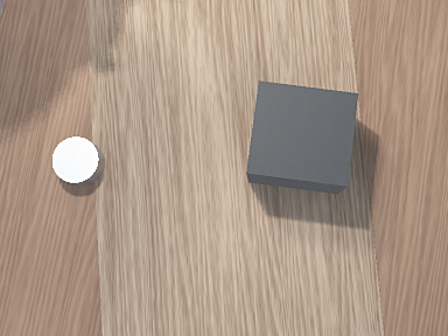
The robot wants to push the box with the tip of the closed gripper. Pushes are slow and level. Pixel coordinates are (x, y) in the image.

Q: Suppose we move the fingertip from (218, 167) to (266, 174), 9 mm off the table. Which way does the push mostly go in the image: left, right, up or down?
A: right

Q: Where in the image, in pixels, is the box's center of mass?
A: (300, 140)

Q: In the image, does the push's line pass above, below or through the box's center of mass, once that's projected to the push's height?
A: Below it

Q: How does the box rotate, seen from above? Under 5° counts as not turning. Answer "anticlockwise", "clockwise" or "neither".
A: anticlockwise
